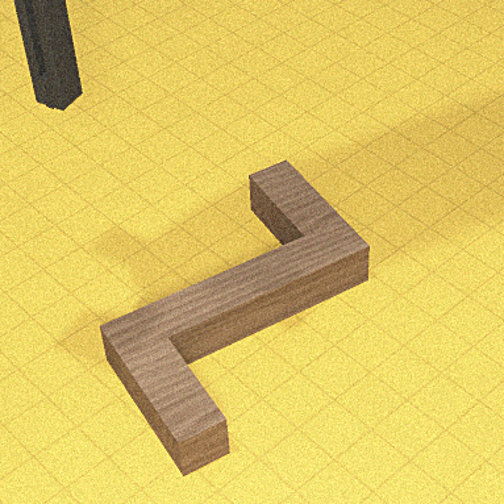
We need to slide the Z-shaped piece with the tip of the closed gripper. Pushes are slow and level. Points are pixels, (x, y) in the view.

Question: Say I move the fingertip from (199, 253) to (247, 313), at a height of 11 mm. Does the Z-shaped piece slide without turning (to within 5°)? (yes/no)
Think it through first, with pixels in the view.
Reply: In the view, it goes mostly down.
The center of mass is at (240, 302).
The push's line passes through the center of mass.
Pushing down, through the center of mass, slides it with almost no turn.
Answer: yes
